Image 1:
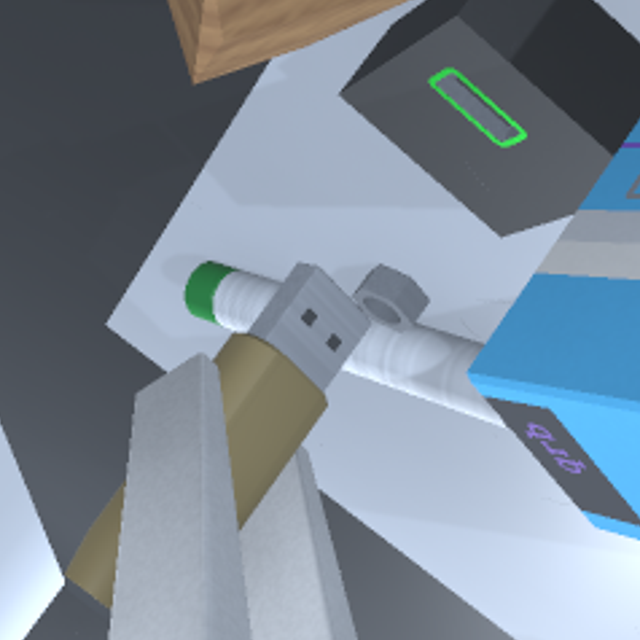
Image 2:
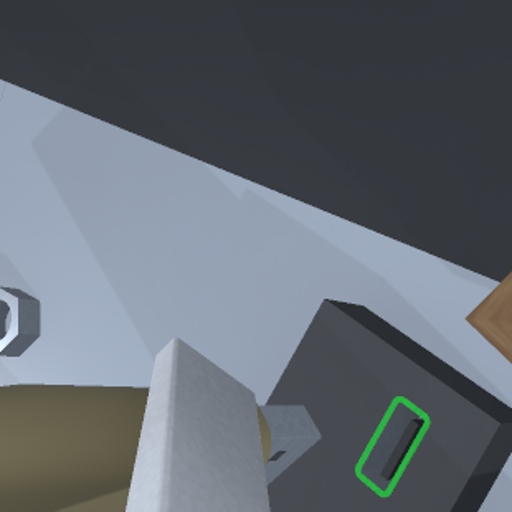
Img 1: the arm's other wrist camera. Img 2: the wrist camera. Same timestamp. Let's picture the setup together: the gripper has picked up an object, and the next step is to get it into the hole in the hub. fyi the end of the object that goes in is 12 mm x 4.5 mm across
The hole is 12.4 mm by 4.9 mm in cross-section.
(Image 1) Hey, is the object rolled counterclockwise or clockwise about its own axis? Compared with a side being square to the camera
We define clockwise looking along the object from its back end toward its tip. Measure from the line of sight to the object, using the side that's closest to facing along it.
clockwise
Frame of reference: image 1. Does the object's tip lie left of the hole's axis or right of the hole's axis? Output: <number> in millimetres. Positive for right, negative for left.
-0.7
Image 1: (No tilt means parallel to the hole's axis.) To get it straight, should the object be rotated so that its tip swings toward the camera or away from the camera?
Away from the camera
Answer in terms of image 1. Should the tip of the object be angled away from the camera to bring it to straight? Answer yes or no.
yes
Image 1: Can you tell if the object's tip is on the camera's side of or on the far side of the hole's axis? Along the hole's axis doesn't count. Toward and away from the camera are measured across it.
far side
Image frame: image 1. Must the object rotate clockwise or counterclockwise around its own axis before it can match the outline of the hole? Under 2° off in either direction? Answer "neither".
counterclockwise
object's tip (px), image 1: [335, 292]
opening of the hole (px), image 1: [477, 107]
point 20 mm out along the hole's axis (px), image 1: [395, 220]
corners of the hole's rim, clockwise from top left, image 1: [433, 82], [452, 71], [522, 133], [501, 142]
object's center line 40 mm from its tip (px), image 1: [152, 548]
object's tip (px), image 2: [279, 450]
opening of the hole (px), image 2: [392, 446]
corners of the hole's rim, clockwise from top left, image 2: [399, 400], [425, 420], [384, 492], [359, 471]
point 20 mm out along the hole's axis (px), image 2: [330, 453]
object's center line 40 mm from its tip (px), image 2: [22, 466]
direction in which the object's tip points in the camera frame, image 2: [0.58, 0.25, 0.78]
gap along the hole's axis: 32.4 mm
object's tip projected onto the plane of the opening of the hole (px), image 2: [388, 439]
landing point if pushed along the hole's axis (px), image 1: [470, 107]
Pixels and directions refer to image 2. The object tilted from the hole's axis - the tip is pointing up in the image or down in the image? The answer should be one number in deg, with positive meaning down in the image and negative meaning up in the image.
1
